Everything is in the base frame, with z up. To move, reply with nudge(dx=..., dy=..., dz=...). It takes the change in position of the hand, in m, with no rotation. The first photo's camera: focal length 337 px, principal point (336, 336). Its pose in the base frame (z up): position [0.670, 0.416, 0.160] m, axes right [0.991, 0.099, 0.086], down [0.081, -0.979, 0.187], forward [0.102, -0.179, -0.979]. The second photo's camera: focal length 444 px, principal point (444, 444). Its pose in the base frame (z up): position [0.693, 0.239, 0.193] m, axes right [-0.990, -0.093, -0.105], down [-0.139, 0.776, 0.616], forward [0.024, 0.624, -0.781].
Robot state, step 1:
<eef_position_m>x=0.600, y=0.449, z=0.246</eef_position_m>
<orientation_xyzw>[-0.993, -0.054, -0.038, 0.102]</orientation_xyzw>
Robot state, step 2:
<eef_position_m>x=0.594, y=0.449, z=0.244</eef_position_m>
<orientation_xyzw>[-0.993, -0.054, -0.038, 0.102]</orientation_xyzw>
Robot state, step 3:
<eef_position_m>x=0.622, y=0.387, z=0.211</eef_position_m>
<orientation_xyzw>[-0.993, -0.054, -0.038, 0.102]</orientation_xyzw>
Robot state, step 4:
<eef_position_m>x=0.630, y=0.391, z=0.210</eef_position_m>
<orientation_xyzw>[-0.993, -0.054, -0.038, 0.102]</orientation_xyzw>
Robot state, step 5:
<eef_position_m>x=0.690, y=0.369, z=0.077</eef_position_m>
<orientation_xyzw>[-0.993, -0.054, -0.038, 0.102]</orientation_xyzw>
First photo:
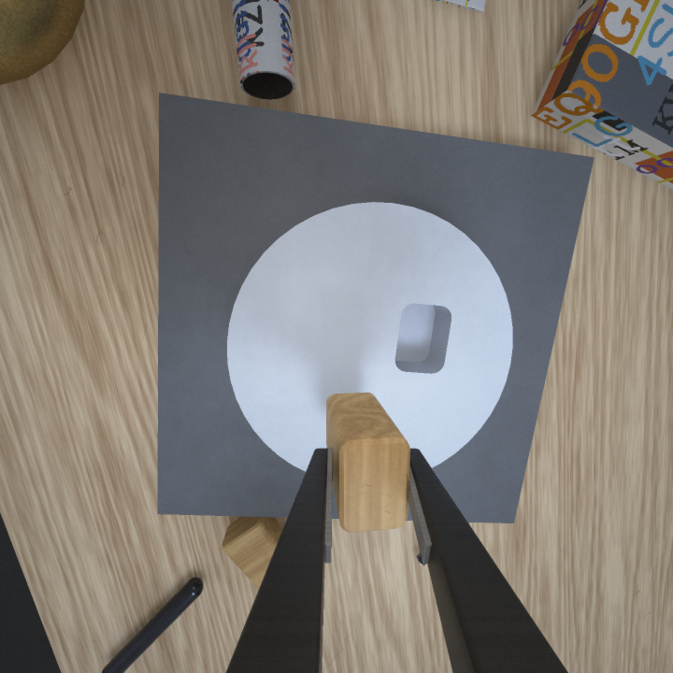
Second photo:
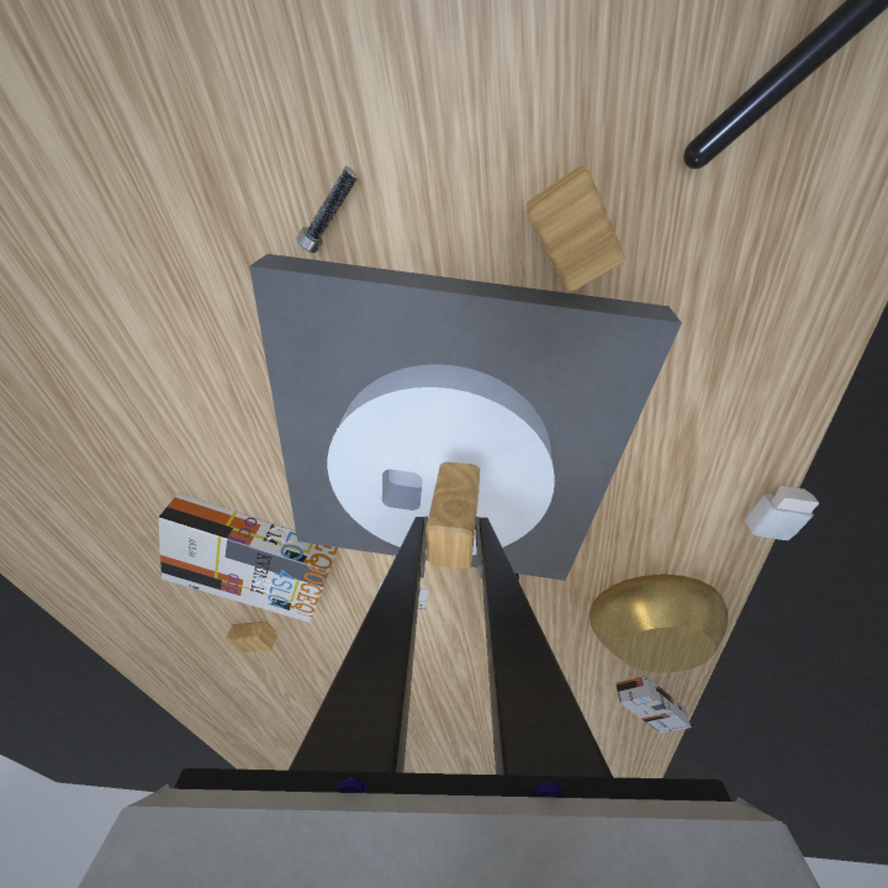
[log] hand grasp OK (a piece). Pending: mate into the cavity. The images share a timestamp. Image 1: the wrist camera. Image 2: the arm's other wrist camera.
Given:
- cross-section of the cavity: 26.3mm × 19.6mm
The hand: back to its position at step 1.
nudge(dx=-0.090, dy=0.080, dz=0.169)
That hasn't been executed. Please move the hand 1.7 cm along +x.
nudge(dx=0.017, dy=0.000, dz=0.000)
